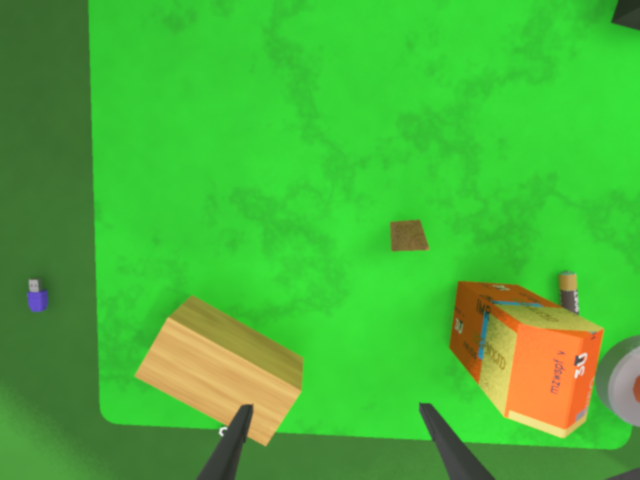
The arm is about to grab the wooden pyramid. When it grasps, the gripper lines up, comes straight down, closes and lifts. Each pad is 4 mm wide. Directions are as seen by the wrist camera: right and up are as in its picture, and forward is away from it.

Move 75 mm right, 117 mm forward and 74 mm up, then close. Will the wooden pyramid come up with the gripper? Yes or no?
Yes

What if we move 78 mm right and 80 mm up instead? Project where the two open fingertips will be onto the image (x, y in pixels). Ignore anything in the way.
(416, 240) and (580, 239)

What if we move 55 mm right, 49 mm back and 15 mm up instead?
(389, 427) and (616, 425)

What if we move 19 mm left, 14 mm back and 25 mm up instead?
(203, 364) and (383, 363)

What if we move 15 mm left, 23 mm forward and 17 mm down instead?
(234, 419) and (380, 417)
